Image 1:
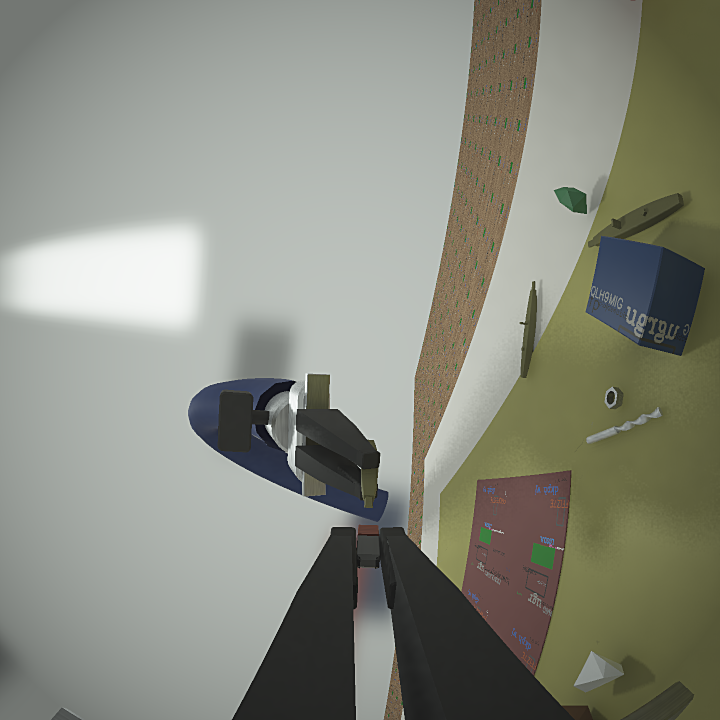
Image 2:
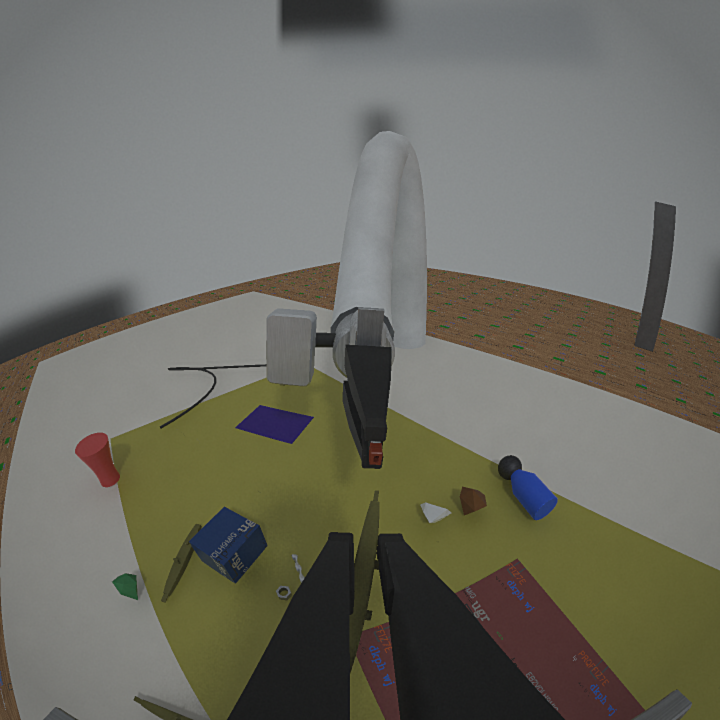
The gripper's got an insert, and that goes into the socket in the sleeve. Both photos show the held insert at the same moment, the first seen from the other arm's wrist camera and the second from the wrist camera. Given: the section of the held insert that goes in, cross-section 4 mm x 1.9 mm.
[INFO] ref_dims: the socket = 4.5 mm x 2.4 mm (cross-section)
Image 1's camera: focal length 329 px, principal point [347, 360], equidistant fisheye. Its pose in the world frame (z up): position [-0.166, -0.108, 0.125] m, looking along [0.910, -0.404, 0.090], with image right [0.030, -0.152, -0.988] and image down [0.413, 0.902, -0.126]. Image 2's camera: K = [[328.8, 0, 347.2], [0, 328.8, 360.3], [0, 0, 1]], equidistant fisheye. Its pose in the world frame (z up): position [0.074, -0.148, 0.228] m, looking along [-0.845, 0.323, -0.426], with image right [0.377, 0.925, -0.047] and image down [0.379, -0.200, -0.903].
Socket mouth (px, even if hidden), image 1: [368, 530]
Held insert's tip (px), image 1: [368, 506]
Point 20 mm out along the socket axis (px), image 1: [368, 510]
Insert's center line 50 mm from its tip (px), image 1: [369, 460]
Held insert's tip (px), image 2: [376, 493]
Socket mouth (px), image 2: [376, 459]
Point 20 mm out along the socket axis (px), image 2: [378, 488]
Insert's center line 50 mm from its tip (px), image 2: [358, 597]
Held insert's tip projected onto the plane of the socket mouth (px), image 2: [373, 459]
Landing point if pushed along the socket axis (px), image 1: [368, 528]

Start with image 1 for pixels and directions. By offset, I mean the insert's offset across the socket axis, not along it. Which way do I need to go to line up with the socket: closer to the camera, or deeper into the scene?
Deeper into the scene.

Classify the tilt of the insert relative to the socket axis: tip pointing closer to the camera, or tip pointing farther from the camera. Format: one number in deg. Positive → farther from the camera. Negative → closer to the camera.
9

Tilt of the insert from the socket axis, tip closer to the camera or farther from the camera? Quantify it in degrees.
Farther, 9 degrees

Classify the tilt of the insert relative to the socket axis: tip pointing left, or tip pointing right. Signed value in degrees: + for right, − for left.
-1
